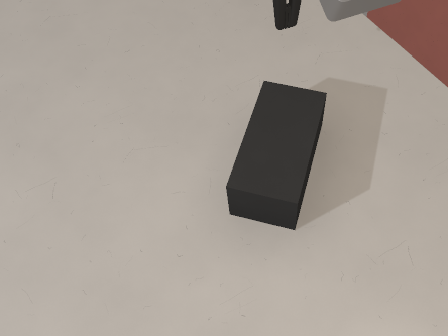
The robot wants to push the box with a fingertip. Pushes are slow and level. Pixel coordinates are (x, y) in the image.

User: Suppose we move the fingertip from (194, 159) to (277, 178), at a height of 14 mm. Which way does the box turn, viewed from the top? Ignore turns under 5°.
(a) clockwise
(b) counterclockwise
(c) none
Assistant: b
